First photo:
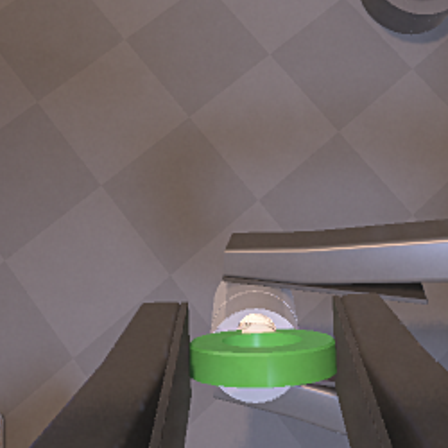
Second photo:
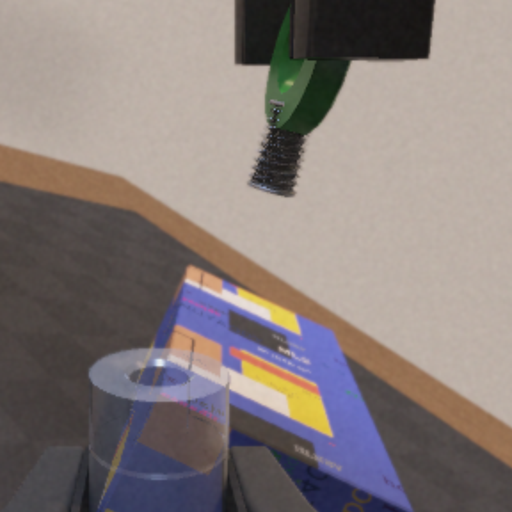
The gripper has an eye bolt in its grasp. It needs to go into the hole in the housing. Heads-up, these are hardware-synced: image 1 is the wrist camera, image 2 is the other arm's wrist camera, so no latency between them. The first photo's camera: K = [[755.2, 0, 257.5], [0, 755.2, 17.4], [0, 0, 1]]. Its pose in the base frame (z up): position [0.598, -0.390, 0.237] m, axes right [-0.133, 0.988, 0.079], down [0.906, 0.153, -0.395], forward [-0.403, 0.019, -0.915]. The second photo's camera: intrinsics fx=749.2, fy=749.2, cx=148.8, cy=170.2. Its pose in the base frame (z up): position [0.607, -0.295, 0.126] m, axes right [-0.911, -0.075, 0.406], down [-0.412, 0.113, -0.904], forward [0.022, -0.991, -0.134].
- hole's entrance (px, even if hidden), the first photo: (255, 355)
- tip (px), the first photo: (256, 334)
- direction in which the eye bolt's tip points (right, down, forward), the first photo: [-0.05, 0.24, 0.97]
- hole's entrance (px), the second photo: (159, 372)
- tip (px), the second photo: (270, 190)
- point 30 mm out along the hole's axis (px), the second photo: (162, 115)
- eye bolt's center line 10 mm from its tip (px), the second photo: (294, 106)
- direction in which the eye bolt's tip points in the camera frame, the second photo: [-0.25, 0.96, 0.12]
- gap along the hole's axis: 21.4 mm
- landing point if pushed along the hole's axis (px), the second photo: (265, 369)
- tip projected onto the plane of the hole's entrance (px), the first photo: (253, 283)
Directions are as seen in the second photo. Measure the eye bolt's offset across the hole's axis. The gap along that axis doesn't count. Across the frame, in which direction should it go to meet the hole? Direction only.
left
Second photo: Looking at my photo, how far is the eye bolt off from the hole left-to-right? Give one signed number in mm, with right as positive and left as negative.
+12.4 mm
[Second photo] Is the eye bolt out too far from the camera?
Yes
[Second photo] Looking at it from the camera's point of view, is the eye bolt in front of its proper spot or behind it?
behind
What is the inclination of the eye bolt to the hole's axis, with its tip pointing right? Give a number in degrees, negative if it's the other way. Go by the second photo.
-14
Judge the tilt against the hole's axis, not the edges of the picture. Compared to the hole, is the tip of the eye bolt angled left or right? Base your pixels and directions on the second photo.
Left.
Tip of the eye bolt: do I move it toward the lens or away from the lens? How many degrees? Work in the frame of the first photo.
Toward the lens, 14°
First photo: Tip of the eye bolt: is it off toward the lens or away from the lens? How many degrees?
Away from the lens, 14°
